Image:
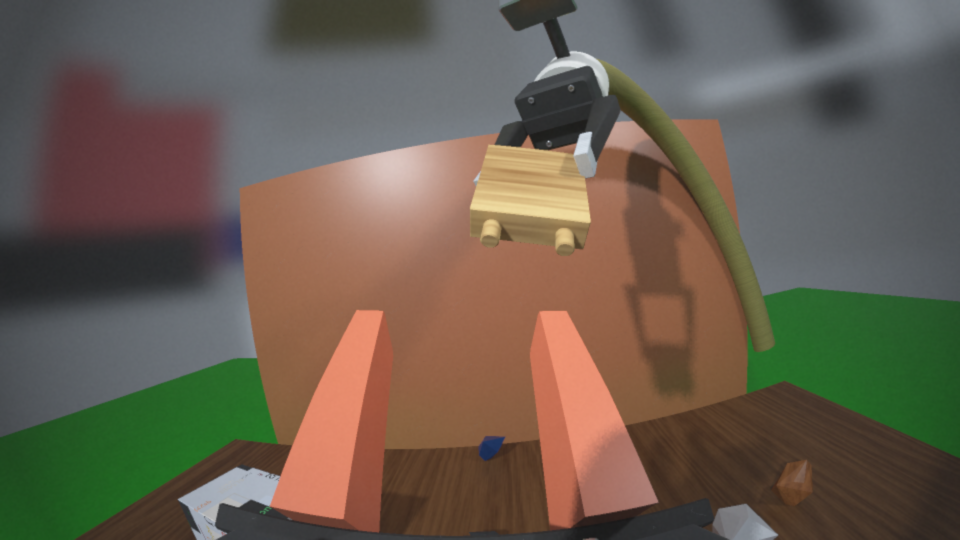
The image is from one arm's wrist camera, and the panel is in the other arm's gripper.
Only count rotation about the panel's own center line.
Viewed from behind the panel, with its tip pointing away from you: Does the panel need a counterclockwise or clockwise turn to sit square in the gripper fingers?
clockwise
